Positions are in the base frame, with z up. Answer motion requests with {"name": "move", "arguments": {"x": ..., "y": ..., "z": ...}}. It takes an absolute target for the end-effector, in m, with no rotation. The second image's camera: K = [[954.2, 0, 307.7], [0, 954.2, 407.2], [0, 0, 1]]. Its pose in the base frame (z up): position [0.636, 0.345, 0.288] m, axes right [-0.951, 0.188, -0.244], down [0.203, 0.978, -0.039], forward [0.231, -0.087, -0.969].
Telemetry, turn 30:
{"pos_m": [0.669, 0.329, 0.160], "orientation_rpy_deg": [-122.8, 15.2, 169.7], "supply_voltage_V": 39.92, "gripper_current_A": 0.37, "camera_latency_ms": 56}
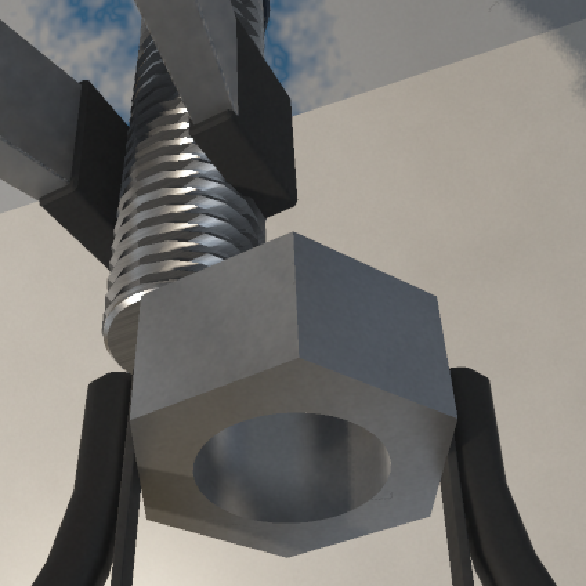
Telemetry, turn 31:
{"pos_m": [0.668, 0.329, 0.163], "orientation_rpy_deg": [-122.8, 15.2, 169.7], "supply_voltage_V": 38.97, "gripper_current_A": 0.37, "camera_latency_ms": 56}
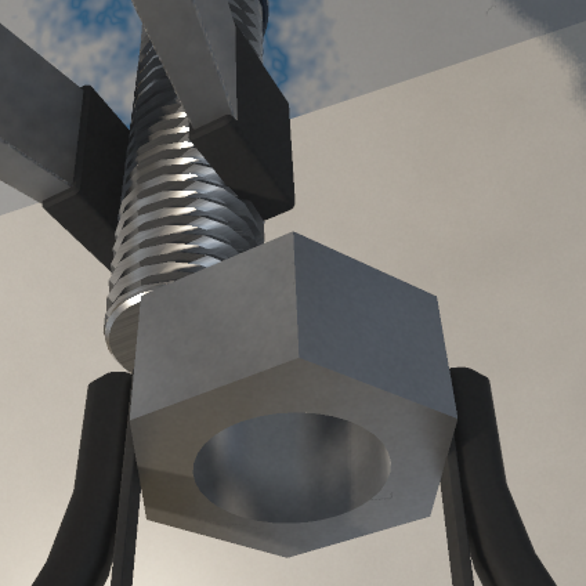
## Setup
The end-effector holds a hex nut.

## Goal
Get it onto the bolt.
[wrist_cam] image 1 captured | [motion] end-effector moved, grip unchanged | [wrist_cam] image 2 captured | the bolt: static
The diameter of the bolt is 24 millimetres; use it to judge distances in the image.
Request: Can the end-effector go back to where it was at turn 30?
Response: {"name": "move", "arguments": {"x": 0.669, "y": 0.329, "z": 0.160}}
